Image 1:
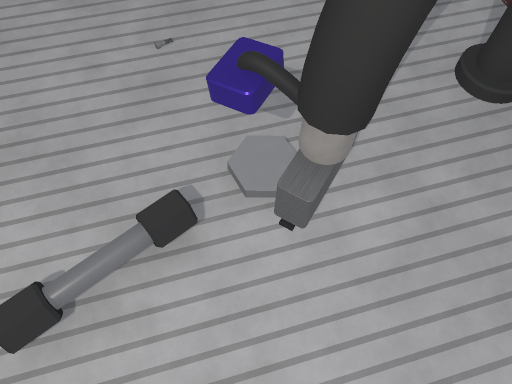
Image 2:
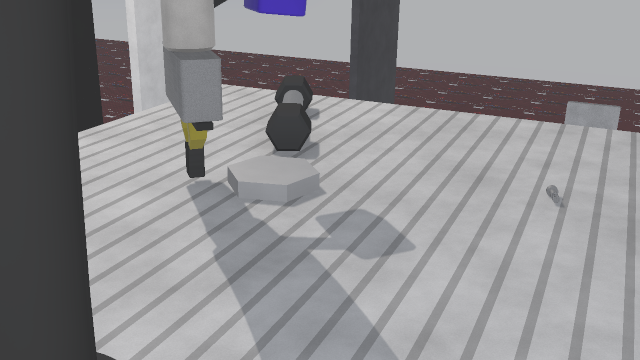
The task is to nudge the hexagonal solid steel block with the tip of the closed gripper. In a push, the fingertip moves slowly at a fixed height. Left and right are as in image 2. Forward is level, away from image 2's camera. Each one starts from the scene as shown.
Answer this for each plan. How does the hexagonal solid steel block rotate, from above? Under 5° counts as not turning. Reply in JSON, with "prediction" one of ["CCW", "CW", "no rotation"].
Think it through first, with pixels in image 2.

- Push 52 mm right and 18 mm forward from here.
Center of mass: (273, 177)
Path: (195, 174) to (257, 168)
Looking along the push, its line passes 22 mm left of the center of mass.
Pushing on the left turns it clockwise.
Answer: {"prediction": "CW"}

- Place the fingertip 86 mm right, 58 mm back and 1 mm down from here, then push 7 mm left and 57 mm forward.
Center of mass: (273, 177)
Path: (291, 201) to (286, 177)
Looking along the push, its line passes 12 mm right of the center of mass.
Pushing on the right turns it counterclockwise.
Answer: {"prediction": "CCW"}

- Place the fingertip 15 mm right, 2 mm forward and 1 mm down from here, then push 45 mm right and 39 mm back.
Center of mass: (273, 177)
Path: (212, 174) to (261, 191)
Looking along the push, its line passes 33 mm right of the center of mass.
Pushing on the right turns it counterclockwise.
Answer: {"prediction": "CCW"}
